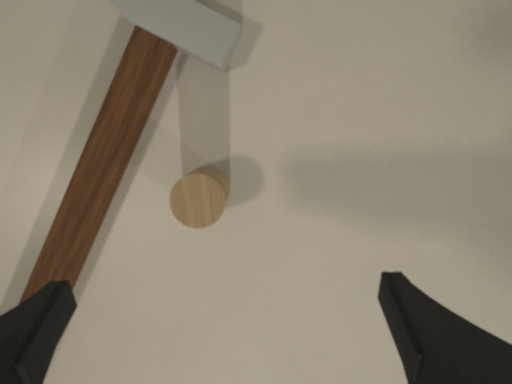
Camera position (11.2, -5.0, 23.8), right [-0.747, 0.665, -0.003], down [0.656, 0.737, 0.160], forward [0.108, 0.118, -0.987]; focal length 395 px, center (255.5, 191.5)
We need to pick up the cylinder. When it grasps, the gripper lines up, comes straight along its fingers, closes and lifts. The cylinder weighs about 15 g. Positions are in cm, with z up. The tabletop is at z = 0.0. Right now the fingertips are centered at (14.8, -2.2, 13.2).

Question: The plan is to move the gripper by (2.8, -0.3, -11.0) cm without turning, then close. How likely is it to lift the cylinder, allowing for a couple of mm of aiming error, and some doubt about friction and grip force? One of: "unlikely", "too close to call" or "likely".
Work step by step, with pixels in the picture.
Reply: Open fingertips: (124, 239) and (276, 235)
Their height above the table: 2.2 cm
Way in: clear.
Between the pads: nothing. They close 0.5 cm to the side of it.
Answer: unlikely

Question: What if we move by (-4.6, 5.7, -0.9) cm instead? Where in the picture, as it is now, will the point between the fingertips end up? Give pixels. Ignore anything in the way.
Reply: (462, 315)

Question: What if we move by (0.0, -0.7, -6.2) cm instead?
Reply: (226, 220)

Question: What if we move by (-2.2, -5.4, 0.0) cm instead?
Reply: (147, 89)
